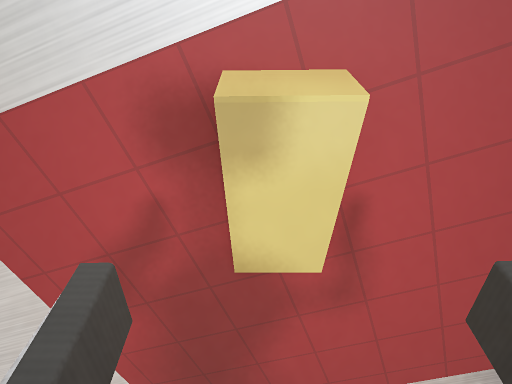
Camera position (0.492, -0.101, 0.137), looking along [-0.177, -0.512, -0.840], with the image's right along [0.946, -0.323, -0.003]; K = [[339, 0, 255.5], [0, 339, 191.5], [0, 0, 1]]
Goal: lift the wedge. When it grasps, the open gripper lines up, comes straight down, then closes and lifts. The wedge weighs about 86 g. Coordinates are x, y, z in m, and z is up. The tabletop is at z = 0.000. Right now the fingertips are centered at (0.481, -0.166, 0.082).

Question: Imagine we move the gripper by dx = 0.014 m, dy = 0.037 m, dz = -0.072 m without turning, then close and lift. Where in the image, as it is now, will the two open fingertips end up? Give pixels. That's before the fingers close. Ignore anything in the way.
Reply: (171, 60) and (409, 57)

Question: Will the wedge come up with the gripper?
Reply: Yes
